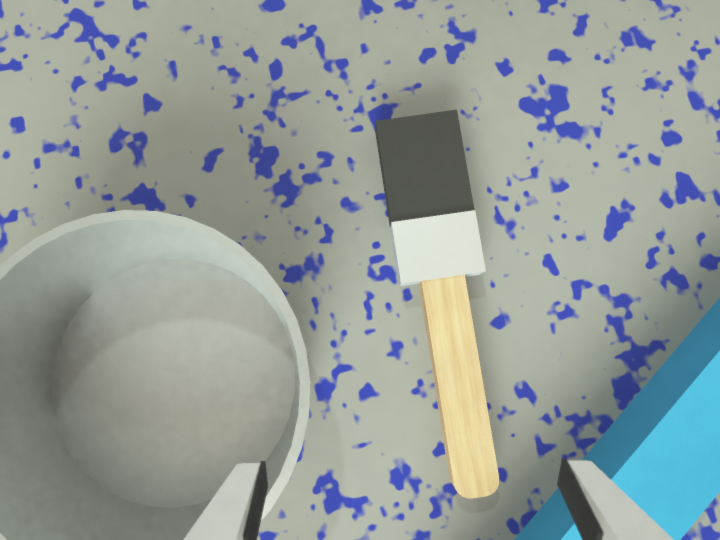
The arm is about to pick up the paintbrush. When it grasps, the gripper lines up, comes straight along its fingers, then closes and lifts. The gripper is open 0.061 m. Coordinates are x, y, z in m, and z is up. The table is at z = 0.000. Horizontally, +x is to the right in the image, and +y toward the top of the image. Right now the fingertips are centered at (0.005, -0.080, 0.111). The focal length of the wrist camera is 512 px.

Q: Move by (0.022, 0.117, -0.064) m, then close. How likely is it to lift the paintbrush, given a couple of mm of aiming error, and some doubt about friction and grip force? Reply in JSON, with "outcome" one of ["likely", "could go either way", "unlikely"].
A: {"outcome": "unlikely"}

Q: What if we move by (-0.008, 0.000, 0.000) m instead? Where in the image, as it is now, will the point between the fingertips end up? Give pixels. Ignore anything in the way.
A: (373, 472)
